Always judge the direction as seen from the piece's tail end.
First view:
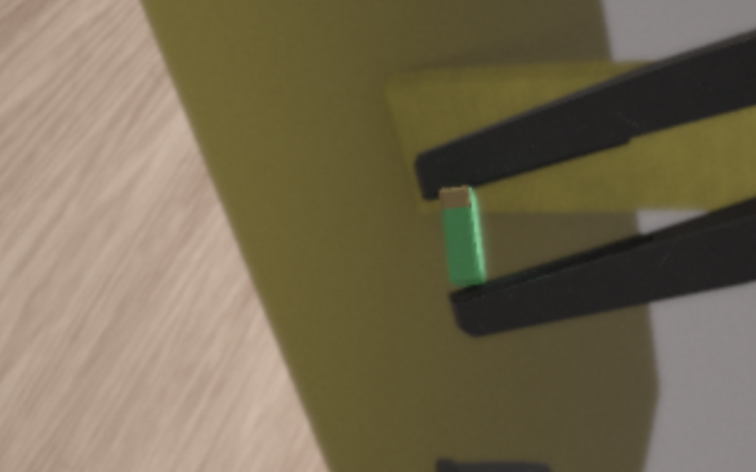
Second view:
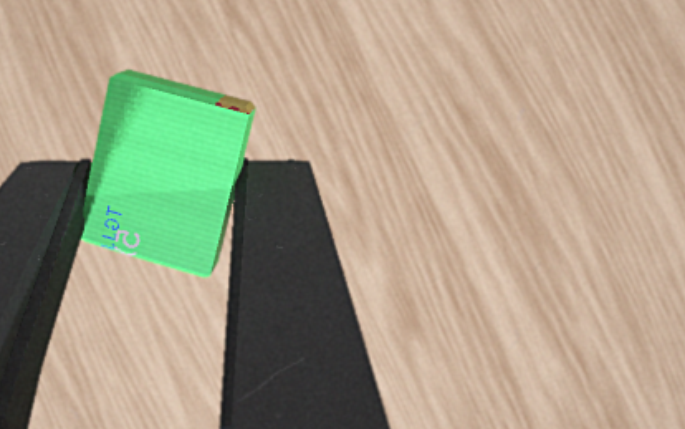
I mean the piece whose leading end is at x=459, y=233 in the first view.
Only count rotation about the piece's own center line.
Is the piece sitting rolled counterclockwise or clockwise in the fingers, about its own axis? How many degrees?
counterclockwise, 7 degrees
